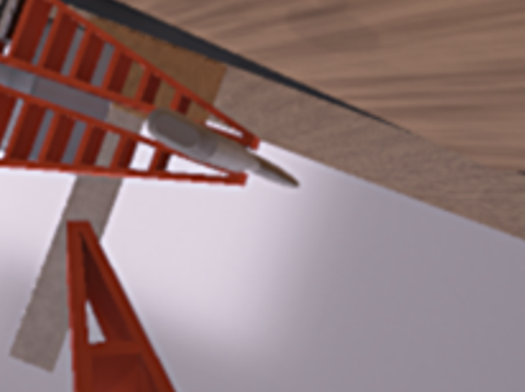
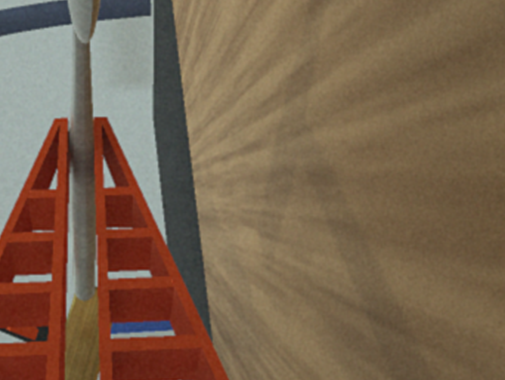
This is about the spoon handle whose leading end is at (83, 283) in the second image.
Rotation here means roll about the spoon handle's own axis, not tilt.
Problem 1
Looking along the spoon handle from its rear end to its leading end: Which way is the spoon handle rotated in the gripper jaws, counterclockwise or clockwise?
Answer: Counterclockwise
